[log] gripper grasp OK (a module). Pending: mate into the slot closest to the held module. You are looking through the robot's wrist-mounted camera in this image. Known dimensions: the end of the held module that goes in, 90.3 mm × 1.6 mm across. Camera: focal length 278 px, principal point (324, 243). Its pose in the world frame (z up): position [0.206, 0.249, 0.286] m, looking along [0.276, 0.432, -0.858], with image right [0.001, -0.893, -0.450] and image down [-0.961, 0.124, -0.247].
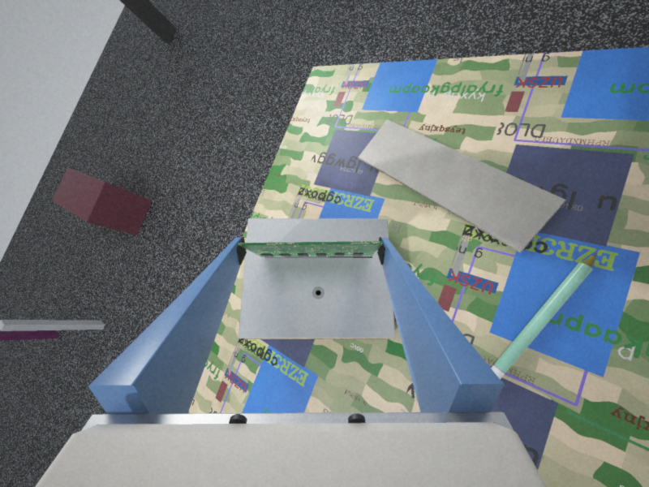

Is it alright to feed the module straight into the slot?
Not yet. Swing the module's back end 3° right and 6° up in the image, pivoting on its leading end. Shift the module 1.7 mm right. Then guide it straight in.

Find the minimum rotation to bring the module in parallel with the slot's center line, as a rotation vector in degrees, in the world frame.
[3, 5, 3]

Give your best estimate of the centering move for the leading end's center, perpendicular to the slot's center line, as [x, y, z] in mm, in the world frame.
[0.5, -1.5, -0.8]

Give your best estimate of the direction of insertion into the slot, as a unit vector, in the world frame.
[0.00, 0.46, -0.89]

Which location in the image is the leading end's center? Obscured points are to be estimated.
(316, 255)

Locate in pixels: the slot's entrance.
(318, 256)

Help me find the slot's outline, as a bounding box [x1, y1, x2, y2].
[266, 255, 370, 257]

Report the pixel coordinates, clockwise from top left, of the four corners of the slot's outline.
(267, 255), (369, 255), (370, 257), (266, 257)

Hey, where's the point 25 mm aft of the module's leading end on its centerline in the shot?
(314, 251)

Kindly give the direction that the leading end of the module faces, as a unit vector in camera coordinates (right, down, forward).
[0.04, 0.18, 0.98]

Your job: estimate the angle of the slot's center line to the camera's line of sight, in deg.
13

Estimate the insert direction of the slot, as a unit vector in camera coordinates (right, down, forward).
[-0.01, 0.28, 0.96]

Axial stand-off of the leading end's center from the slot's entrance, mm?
Hard to tell when looking along the axis: about 0 to 22 mm. A look from the side would help.

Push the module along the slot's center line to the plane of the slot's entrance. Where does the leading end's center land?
(316, 257)
